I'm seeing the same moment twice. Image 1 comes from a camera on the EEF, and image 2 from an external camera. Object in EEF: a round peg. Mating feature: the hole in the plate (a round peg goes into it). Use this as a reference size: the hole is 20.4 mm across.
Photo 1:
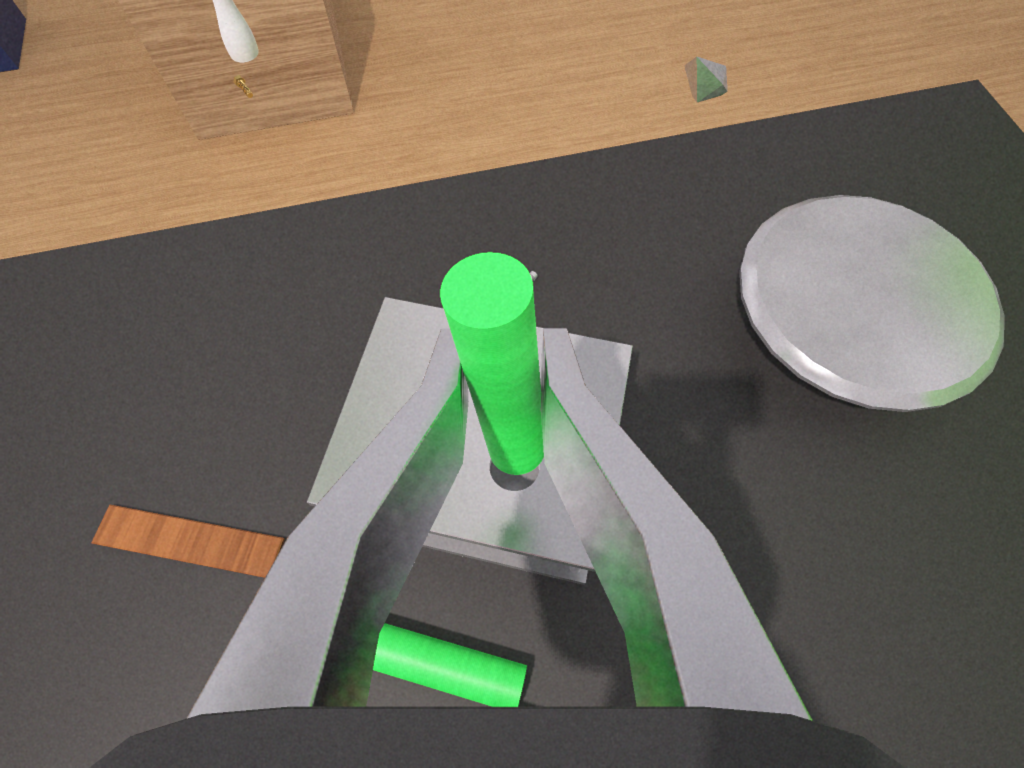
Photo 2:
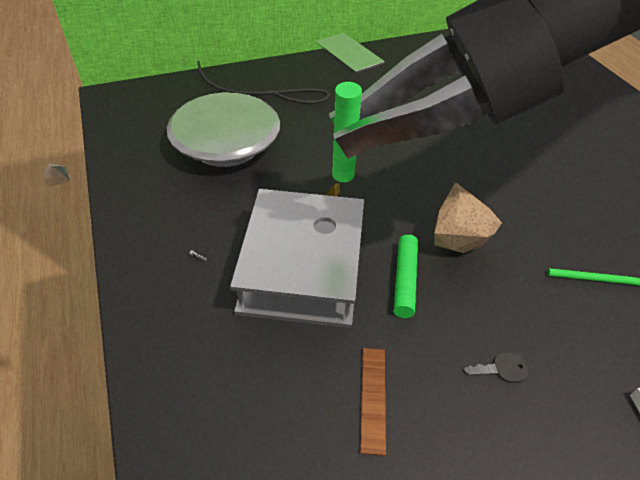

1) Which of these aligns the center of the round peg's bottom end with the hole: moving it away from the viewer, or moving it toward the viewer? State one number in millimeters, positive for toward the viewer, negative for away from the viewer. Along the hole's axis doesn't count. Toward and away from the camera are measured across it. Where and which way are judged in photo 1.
-13.2
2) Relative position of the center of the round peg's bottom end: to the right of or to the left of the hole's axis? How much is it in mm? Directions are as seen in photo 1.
0.8 mm right
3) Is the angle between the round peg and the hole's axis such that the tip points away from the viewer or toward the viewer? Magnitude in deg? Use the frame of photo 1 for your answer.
1° toward
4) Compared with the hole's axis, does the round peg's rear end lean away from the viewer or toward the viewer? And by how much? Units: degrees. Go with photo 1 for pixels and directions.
1° away
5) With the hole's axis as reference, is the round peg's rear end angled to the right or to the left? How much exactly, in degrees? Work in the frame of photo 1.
5° left
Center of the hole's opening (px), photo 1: [514, 466]
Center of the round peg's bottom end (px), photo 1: [517, 447]
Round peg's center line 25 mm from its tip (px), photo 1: [510, 413]
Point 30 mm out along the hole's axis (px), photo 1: [515, 440]
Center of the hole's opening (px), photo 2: [324, 225]
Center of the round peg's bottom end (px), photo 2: [343, 174]
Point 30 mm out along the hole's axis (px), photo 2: [325, 200]
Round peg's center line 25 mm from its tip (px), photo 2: [344, 151]
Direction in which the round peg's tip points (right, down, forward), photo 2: [-0.01, 0.60, 0.80]
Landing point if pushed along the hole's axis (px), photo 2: [339, 224]
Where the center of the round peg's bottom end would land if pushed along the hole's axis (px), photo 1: [515, 498]
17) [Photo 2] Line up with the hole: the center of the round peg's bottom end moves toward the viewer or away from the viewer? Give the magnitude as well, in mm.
2.5 mm toward
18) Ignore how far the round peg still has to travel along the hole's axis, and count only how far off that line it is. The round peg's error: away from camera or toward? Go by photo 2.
Away from the camera.
